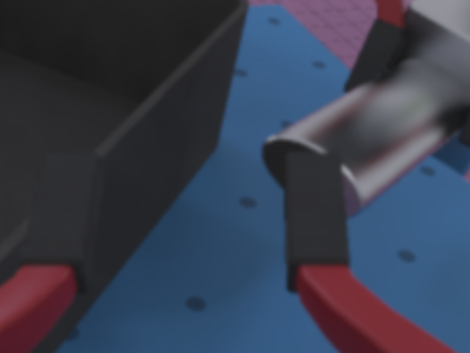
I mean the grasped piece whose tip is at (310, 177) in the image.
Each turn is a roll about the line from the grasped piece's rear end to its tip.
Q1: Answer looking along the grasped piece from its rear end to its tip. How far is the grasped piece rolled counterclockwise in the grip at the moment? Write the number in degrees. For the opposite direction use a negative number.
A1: +8.9

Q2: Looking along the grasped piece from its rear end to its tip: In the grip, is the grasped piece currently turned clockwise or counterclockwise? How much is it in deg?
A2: counterclockwise, 8.9°

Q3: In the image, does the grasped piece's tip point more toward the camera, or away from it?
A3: toward
